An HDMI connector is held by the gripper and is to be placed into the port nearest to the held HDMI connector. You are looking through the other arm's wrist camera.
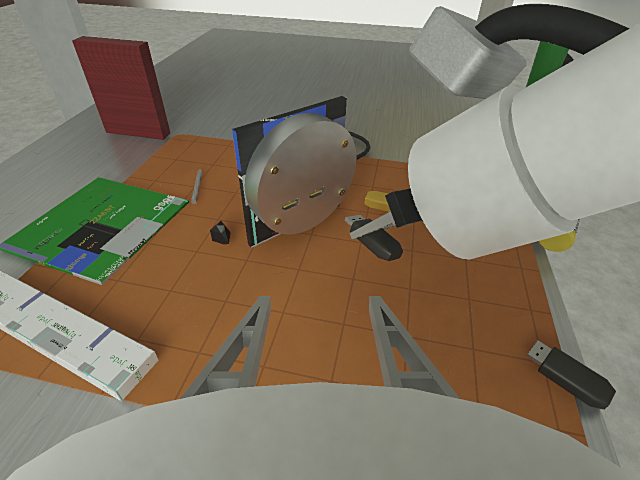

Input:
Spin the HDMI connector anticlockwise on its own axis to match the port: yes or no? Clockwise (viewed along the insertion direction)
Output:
Yes
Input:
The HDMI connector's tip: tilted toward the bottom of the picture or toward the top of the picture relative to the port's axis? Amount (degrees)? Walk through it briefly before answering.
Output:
Tip at (351,218)
30 mm back along its center line: (380,242)
If it were straight, that would be at (382,241)
The difference has a component of 2.6 px toward the bottom of the picture
At about 1.53 px/mm, that's 2.6 / 1.53 = 1.7 mm
Its tail end leans asin(1.7 / 30) = 3° that way, so its tip points toward the top of the picture
Answer: 3° up
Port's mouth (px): (317,193)
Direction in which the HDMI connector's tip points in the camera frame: [-0.58, -0.57, 0.59]
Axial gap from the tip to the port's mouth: 39.7 mm
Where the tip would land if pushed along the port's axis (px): (317,192)
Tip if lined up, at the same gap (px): (351,219)
